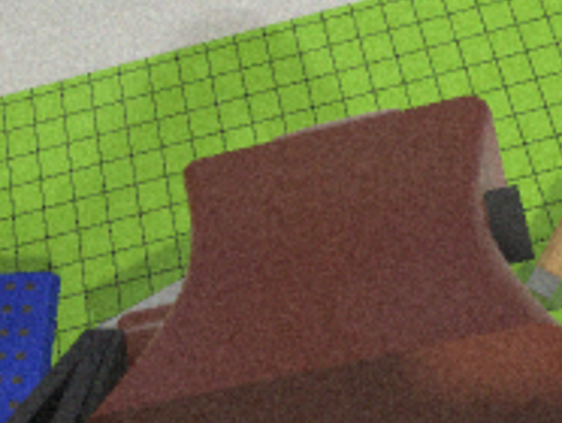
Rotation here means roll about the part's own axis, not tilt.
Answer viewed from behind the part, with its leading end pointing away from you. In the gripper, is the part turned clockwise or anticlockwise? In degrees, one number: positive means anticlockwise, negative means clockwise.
15
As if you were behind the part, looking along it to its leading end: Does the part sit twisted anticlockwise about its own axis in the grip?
Yes
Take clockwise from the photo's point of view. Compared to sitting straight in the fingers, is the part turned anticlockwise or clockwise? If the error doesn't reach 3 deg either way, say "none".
Anticlockwise
